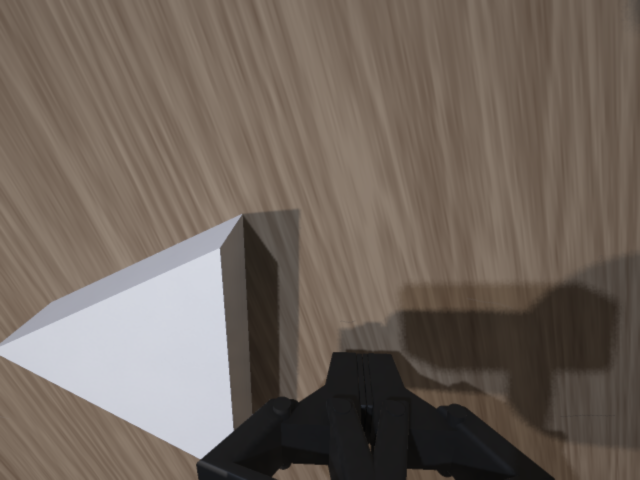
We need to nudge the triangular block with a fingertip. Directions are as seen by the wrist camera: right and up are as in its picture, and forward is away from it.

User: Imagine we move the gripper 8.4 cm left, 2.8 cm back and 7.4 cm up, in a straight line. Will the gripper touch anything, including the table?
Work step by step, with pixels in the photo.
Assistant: Path of the gripper's tip: (360, 370) to (27, 104)
Height above the table: 1.0 cm to 1.0 cm
After 3.0 cm, a finger hits the triangular block at (224, 323).
Answer: Yes.

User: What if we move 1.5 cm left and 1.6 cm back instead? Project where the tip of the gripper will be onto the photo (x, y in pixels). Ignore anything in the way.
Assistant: (314, 390)
